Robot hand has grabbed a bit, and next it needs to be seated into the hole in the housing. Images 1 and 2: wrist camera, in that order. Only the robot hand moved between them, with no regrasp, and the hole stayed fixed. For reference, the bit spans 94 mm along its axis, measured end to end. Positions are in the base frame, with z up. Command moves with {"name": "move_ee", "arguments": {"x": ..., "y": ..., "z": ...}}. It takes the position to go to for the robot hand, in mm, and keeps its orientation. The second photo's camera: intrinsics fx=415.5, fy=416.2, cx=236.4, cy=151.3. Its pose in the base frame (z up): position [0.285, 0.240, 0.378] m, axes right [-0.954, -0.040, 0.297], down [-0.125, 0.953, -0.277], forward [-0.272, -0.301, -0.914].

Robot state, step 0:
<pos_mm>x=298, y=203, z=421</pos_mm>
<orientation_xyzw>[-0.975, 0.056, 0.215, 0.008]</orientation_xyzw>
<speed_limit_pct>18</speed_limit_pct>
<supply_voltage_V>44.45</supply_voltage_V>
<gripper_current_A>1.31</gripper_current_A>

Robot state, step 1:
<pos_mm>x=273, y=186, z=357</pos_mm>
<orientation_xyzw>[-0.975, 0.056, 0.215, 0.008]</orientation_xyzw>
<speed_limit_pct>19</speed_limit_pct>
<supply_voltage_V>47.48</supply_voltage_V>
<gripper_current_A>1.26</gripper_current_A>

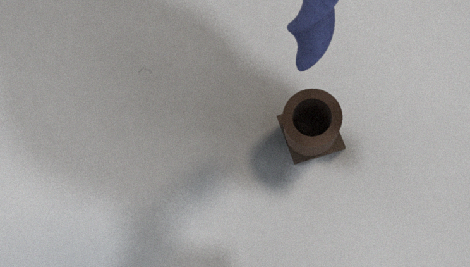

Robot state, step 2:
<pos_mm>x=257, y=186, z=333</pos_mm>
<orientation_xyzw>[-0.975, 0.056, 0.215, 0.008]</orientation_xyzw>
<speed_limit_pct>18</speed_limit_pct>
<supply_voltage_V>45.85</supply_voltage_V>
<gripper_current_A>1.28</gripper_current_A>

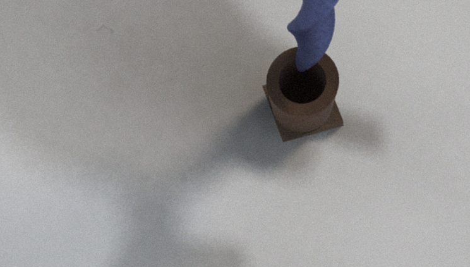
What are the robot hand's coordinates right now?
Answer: x=257, y=186, z=333

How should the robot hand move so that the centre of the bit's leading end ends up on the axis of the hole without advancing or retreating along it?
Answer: {"name": "move_ee", "arguments": {"x": 257, "y": 193, "z": 331}}

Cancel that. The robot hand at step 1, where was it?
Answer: x=273, y=186, z=357
